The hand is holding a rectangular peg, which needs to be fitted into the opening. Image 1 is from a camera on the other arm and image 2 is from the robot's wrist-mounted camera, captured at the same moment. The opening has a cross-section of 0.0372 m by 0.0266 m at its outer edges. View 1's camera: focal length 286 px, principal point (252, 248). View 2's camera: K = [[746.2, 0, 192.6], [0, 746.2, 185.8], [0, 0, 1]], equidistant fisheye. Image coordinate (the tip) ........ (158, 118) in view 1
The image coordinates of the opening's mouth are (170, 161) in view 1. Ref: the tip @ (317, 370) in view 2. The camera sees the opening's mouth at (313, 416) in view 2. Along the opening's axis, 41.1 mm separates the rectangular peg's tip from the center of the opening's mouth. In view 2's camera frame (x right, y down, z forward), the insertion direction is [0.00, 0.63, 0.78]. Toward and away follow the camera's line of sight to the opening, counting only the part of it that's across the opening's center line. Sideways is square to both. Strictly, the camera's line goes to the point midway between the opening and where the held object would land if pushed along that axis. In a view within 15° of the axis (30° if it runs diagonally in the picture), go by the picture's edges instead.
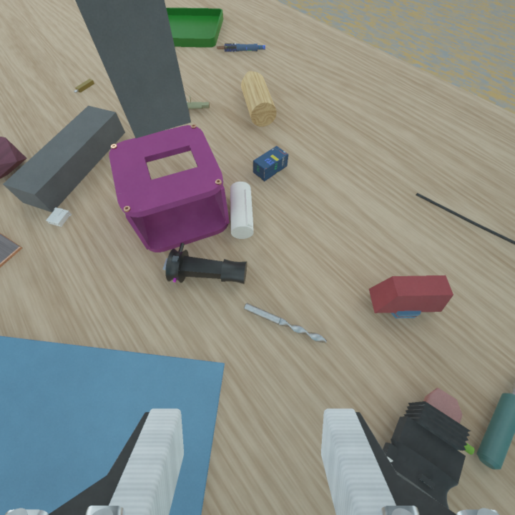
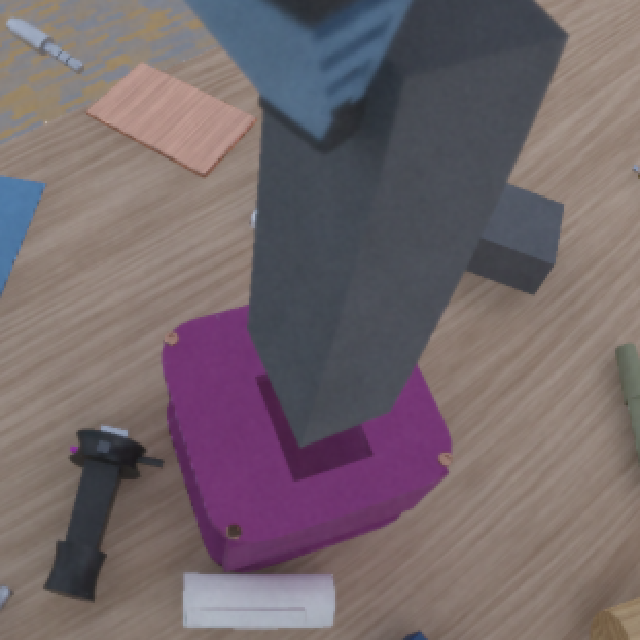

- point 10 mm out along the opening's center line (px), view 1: (167, 151)
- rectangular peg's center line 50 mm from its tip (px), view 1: (129, 30)
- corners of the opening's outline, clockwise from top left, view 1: (144, 157), (189, 145), (198, 166), (150, 179)
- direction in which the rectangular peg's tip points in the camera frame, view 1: [0.01, 0.49, 0.87]
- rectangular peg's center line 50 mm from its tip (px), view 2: (345, 269)
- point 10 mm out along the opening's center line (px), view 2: (318, 404)
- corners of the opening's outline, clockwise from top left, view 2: (254, 376), (331, 354), (374, 455), (293, 482)
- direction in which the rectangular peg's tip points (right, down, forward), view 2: [0.02, 0.62, 0.78]
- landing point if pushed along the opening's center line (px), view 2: (298, 425)
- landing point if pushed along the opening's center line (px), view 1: (174, 166)
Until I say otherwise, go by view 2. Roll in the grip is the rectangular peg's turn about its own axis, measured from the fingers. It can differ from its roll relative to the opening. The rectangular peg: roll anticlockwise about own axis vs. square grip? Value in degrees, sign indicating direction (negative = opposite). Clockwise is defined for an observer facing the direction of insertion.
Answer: -22
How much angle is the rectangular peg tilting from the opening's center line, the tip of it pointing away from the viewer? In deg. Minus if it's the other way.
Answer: +1
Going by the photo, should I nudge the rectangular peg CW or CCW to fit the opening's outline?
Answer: Nudge it 3° CW.
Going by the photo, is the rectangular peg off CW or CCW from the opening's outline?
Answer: It's off 3° CCW.
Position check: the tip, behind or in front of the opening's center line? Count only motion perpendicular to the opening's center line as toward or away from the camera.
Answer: in front
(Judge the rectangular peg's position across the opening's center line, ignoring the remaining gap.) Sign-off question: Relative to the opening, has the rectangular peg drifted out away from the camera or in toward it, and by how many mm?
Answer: In toward the camera, 4.7 mm
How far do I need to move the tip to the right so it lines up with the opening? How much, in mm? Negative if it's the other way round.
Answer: +3.5
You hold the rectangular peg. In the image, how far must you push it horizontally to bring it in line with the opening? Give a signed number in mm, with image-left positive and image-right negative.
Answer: -3.5 mm
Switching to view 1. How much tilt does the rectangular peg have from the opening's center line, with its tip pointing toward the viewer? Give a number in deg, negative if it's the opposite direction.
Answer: -1
